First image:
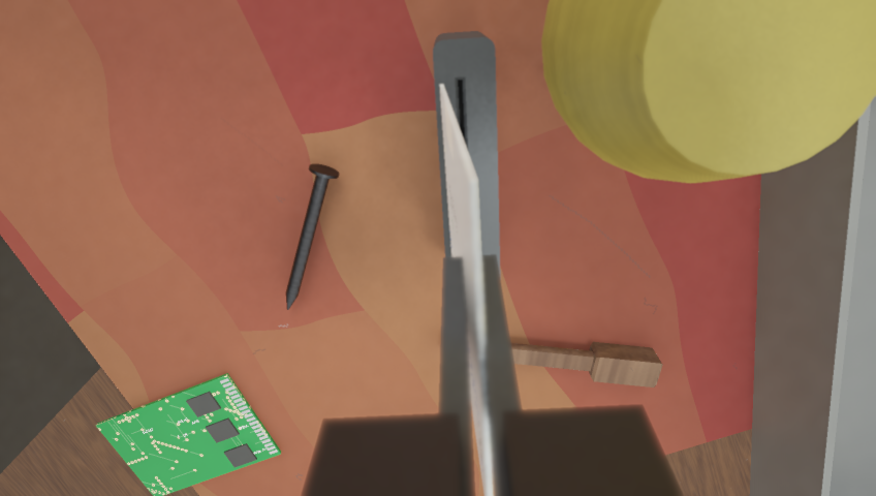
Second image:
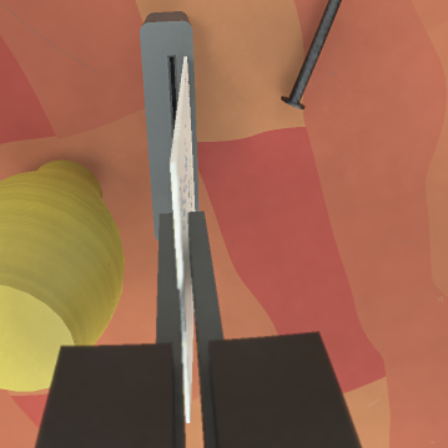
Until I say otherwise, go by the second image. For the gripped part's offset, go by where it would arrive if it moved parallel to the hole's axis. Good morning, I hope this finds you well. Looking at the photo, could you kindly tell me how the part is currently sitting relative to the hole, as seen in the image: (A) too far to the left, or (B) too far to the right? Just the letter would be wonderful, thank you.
B
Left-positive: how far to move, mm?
4.4 mm
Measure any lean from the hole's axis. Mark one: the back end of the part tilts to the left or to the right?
left
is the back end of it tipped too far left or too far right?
left
